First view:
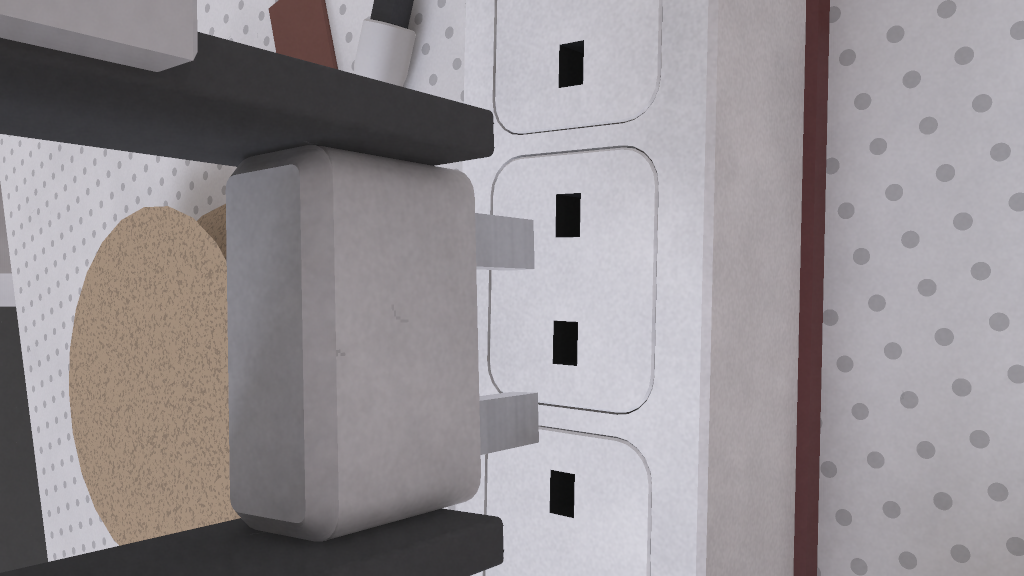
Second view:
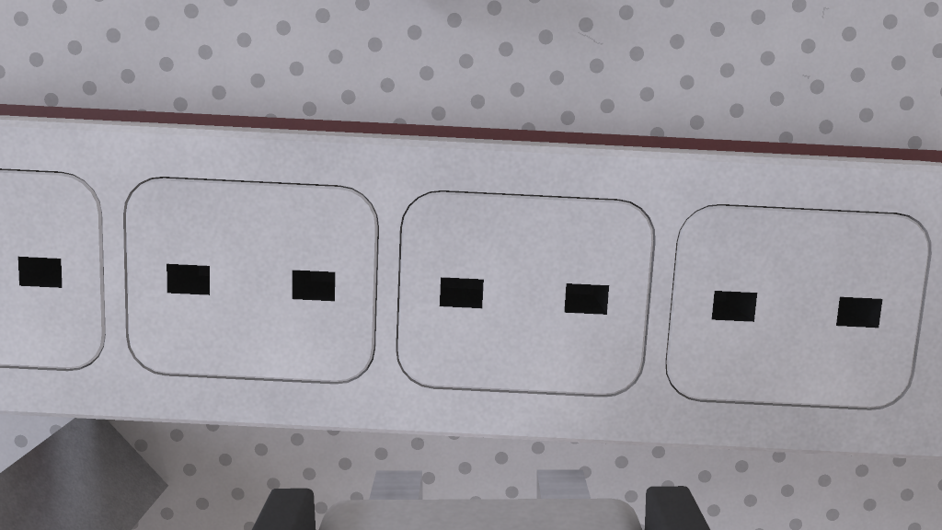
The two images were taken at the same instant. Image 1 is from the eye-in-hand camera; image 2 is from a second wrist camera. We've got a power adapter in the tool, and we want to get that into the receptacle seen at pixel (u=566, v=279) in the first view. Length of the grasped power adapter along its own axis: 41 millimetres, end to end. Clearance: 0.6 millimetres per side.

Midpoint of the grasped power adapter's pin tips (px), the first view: [525, 330]
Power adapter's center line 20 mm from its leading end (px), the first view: [419, 335]
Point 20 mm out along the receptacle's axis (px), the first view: [490, 277]
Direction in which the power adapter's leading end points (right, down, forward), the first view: [0.60, 0.01, 0.80]
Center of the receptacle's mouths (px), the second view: [524, 295]
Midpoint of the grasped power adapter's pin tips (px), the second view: [479, 481]
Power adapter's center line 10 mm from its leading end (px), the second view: [479, 519]
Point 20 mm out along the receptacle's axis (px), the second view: [531, 323]
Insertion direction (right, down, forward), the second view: [0.01, -0.17, 0.99]
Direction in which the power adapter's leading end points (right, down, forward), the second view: [0.01, -0.21, 0.98]
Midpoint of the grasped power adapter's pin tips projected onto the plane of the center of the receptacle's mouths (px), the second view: [478, 398]
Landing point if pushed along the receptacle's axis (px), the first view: [663, 324]
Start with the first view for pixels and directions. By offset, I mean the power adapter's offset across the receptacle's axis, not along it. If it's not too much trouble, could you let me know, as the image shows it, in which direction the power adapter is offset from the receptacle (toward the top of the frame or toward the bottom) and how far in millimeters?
Toward the bottom of the frame, 8 mm
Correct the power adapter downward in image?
No
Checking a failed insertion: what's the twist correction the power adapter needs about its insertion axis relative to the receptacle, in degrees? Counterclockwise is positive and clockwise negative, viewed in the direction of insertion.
-3°
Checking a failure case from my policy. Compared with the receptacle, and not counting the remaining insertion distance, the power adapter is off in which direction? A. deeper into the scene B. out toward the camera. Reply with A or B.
B
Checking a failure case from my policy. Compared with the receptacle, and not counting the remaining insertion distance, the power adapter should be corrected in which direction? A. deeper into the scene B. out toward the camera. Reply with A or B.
A
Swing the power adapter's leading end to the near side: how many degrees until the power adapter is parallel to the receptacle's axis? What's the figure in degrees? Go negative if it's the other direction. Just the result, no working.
3
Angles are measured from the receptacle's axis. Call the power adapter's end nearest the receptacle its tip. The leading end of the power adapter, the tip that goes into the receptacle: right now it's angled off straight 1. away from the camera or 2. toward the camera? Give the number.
1
